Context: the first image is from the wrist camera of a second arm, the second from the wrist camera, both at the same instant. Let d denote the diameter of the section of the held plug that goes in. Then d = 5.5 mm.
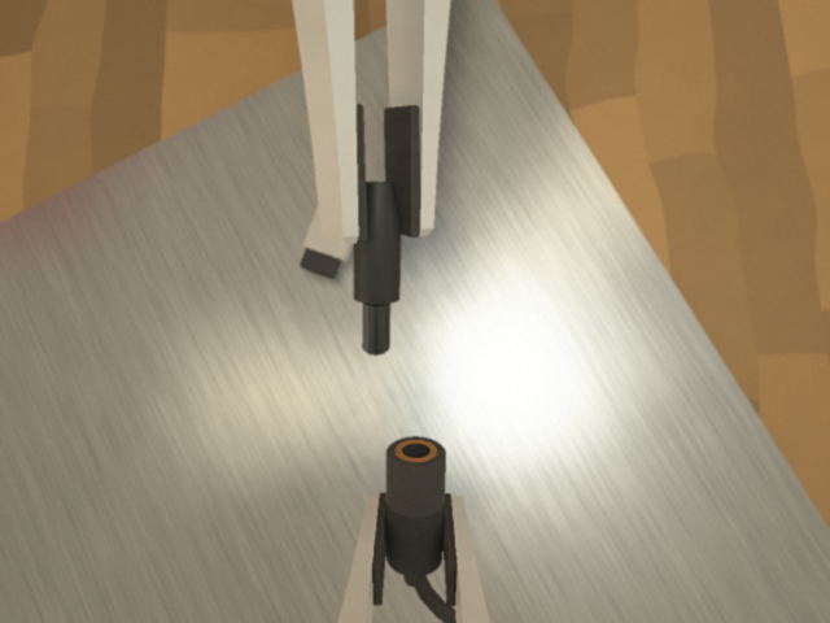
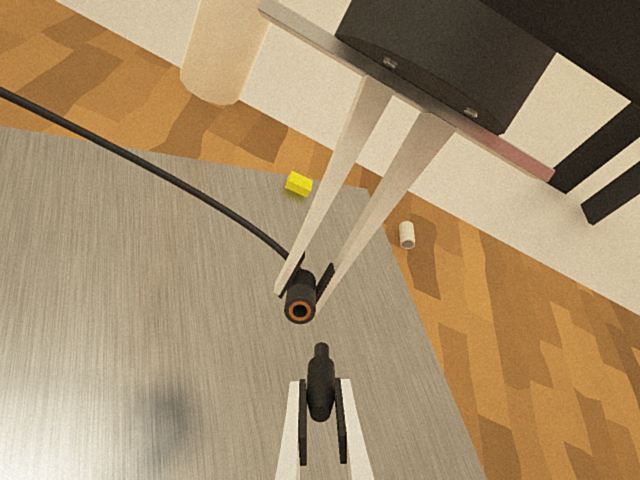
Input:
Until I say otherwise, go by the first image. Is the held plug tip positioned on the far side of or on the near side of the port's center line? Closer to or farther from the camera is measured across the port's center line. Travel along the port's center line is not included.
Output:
Near side

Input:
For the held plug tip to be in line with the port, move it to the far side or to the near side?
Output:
Far side
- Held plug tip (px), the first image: (376, 352)
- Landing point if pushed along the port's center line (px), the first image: (376, 458)
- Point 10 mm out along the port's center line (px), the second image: (298, 324)
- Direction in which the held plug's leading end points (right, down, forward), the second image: [0.02, -0.35, 0.94]
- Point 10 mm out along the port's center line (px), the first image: (416, 408)
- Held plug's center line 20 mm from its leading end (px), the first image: (377, 251)

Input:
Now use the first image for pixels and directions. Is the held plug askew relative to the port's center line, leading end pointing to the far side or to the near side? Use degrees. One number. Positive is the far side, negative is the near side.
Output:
-0.8
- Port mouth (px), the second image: (299, 311)
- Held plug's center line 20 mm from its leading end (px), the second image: (320, 384)
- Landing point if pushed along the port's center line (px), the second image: (321, 313)
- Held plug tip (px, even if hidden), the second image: (321, 347)

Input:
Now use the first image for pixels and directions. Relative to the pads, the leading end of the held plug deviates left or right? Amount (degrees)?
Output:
2.6° left
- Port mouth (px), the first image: (416, 450)
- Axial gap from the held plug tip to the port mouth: 23.8 mm

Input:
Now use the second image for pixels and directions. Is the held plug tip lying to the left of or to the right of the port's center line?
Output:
Right
